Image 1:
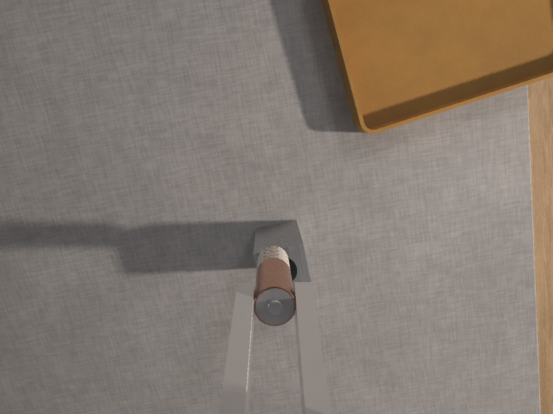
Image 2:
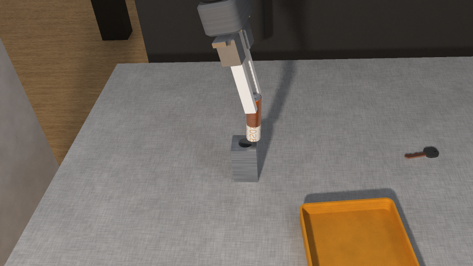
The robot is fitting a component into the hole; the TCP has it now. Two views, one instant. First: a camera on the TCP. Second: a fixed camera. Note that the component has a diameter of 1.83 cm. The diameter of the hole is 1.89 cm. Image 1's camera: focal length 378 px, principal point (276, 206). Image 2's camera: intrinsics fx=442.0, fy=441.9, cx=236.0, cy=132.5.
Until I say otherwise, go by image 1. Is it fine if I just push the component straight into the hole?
Not yet. Tilt the component's back end 3° further from the camera, pivoting on its tip. Move the component 5.0 mm to the right and 9.8 mm further from the camera. Then push it straight in.

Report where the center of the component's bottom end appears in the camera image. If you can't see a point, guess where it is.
(273, 260)

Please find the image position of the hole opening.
(282, 271)

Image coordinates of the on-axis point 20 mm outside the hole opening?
(283, 284)

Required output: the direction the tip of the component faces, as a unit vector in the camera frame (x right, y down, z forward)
[-0.02, -0.17, 0.99]

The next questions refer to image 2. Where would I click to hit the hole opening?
(245, 142)

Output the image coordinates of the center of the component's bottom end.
(253, 137)

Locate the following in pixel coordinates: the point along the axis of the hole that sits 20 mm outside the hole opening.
(244, 130)

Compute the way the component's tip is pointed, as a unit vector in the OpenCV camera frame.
[0.02, 0.76, 0.65]

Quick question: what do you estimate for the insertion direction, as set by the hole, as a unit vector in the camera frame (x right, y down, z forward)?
[0.07, 0.77, 0.64]

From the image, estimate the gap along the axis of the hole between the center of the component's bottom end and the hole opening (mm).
5.9 mm

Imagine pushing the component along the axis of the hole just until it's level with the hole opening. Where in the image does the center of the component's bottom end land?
(253, 140)

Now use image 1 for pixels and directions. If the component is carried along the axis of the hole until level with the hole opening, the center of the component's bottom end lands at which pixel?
(272, 256)
